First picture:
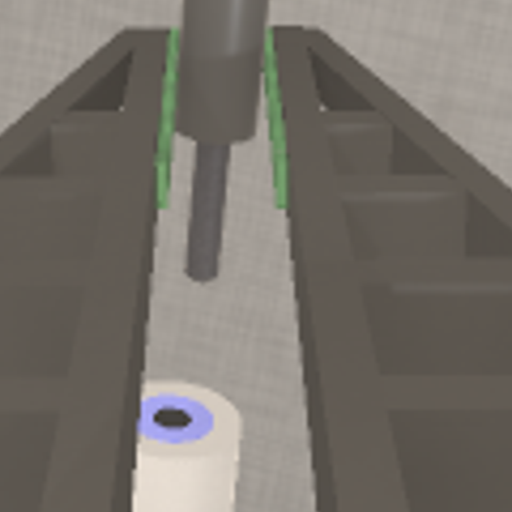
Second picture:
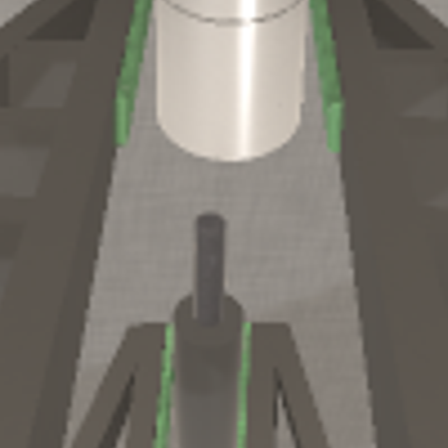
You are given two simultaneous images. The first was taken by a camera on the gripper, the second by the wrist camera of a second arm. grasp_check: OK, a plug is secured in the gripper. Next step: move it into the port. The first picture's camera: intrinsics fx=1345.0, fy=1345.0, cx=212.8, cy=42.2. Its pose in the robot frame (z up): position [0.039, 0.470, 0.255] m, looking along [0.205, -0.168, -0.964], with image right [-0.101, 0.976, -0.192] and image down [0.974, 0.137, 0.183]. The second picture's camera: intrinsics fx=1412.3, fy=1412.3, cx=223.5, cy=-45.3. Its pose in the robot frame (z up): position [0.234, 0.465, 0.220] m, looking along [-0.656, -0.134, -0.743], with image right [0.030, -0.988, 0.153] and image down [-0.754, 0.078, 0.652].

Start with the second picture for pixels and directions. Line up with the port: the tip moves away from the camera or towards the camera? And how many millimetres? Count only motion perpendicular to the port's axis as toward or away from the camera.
0.3 mm towards
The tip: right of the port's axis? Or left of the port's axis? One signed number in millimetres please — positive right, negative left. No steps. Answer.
-1.9
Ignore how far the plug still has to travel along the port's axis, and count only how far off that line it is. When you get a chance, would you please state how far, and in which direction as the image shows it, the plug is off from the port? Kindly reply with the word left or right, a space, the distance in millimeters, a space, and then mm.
left 1.9 mm
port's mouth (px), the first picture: [172, 418]
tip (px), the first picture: [201, 277]
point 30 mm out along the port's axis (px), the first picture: [192, 181]
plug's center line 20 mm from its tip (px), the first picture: [216, 111]
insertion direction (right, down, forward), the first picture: [-0.08, 0.95, 0.29]
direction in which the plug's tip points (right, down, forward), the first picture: [-0.08, 0.95, 0.29]
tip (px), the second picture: [210, 220]
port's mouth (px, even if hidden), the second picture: [228, 109]
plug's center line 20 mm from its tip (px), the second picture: [208, 327]
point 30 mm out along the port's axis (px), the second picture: [224, 286]
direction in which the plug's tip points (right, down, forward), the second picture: [0.02, -0.81, -0.59]
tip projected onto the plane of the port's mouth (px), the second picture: [212, 107]
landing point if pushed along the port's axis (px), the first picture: [188, 418]
